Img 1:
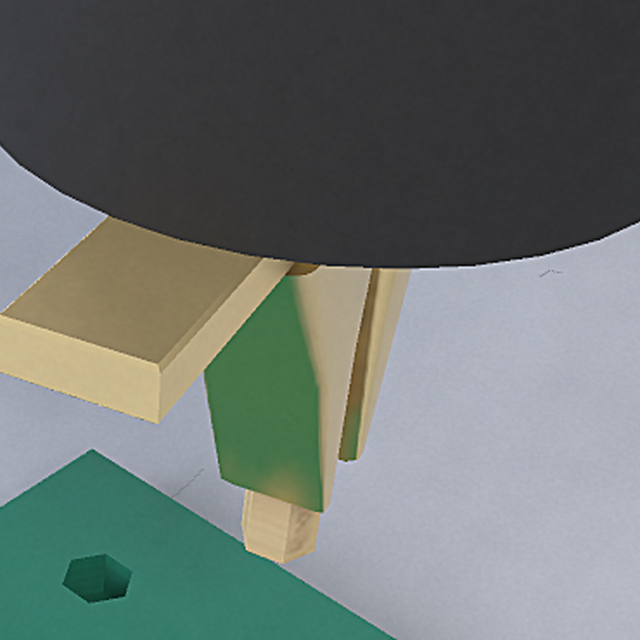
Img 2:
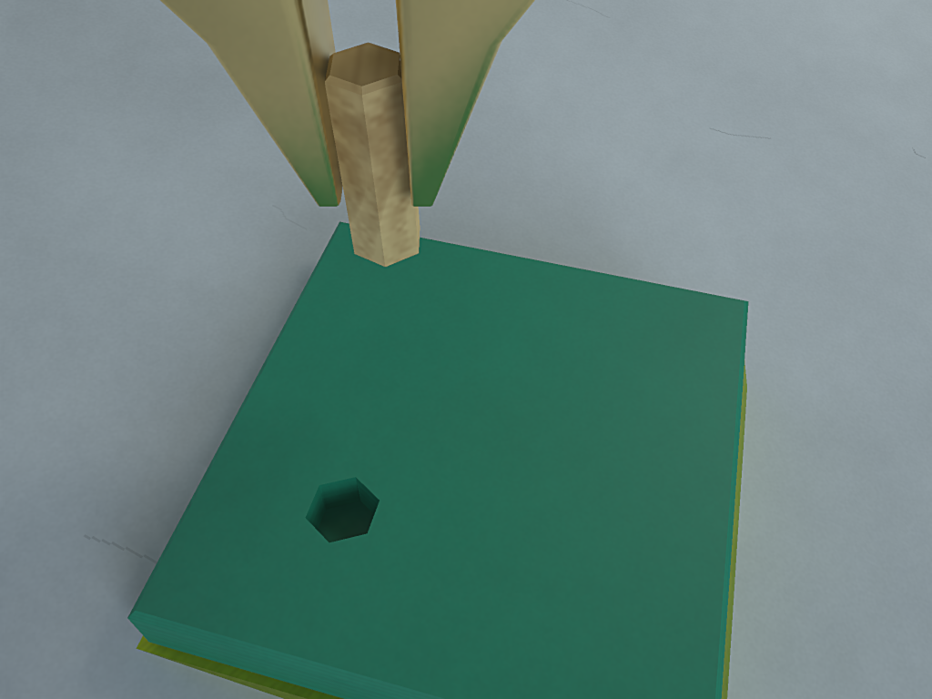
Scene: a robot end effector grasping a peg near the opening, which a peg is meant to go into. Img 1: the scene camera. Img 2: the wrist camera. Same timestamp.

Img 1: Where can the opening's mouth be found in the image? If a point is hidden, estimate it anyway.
(97, 578)
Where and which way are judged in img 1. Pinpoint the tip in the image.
(277, 541)
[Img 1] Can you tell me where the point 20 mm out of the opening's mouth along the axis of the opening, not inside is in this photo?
(104, 473)
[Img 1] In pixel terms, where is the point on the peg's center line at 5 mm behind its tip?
(281, 511)
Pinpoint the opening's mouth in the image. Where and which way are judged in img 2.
(342, 508)
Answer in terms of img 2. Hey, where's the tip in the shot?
(388, 243)
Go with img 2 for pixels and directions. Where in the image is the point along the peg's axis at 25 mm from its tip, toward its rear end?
(369, 94)
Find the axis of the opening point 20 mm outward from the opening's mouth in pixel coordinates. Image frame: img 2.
(324, 436)
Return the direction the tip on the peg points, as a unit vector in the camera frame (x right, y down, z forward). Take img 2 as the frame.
[0.01, 0.62, 0.79]
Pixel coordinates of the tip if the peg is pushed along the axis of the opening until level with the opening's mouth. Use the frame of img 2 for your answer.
(398, 353)
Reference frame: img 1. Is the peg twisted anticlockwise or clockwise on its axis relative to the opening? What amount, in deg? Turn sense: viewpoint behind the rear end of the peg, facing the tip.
anticlockwise, 15°
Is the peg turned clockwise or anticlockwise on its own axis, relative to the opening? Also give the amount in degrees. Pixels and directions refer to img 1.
anticlockwise, 15°
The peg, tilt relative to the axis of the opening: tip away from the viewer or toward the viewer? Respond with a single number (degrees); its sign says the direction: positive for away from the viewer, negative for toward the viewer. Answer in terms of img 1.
-1
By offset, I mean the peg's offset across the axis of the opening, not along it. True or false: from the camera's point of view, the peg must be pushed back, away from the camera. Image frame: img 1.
True
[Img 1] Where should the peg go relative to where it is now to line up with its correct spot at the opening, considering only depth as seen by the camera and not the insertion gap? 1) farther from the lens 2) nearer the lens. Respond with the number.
1
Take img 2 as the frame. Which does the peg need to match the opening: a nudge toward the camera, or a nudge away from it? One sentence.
It needs a nudge toward the camera.
